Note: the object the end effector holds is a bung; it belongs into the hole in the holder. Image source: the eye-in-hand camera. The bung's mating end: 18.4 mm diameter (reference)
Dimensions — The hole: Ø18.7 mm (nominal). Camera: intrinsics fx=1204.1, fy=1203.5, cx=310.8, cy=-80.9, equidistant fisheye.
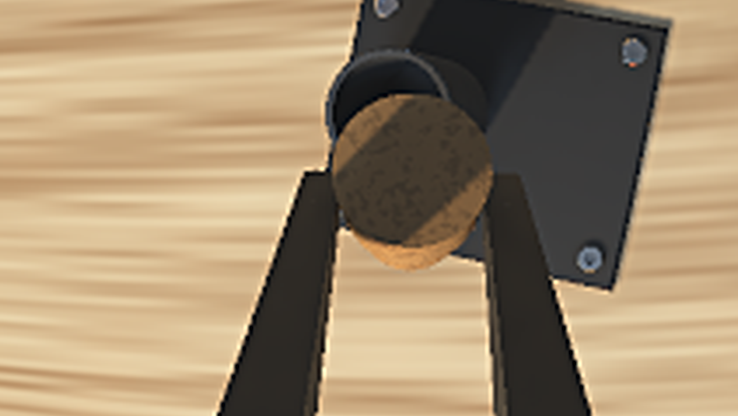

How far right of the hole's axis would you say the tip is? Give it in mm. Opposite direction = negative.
+9

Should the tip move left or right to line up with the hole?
Left

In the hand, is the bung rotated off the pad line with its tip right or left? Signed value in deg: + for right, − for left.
0

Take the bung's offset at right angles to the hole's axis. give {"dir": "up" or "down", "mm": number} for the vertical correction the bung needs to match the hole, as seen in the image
{"dir": "up", "mm": 16}

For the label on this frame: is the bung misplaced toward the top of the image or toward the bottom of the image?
Bottom

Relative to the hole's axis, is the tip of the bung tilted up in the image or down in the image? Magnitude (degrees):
17 degrees down

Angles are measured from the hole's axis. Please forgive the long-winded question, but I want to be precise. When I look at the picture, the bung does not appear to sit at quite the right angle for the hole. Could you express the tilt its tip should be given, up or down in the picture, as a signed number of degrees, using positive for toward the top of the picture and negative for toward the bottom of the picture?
+17°

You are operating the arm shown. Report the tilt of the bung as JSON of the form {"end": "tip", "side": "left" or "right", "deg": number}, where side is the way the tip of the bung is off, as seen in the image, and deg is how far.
{"end": "tip", "side": "left", "deg": 13}

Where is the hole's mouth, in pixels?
x=387, y=113

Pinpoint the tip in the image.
x=410, y=219

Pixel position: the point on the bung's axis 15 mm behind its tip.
x=411, y=194

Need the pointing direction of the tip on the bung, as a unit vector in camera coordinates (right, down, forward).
[0.07, 0.45, 0.89]

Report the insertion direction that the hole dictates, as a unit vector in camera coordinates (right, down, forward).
[0.30, 0.16, 0.94]

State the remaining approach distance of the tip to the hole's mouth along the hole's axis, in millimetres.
Unclear when looking along the axis: probably 7 to 27 mm. A side view would help.

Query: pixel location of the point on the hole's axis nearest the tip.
x=352, y=112

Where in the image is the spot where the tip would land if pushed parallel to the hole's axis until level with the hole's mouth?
x=440, y=209

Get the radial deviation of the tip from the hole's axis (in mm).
18
